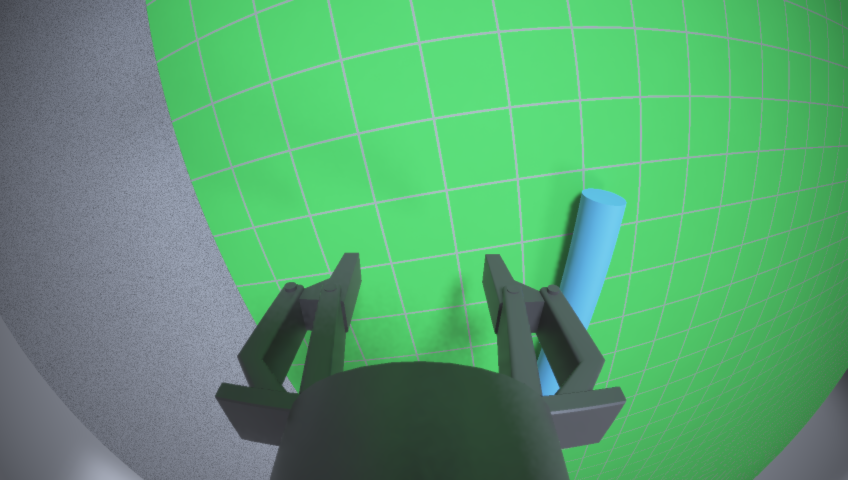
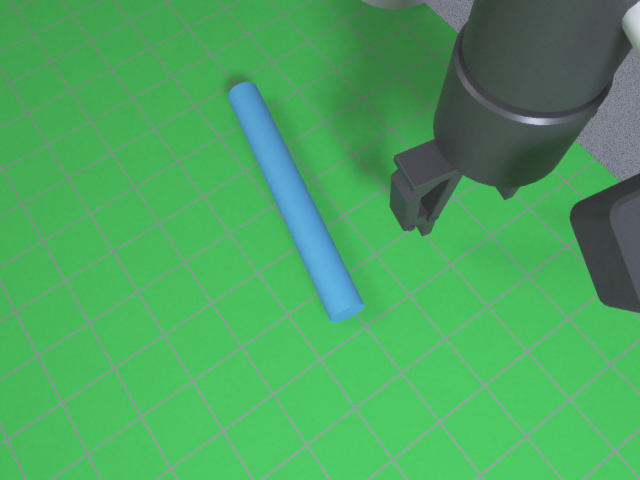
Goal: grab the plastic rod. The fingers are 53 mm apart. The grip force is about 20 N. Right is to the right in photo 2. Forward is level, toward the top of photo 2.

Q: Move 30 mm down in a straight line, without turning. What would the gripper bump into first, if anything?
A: Nothing
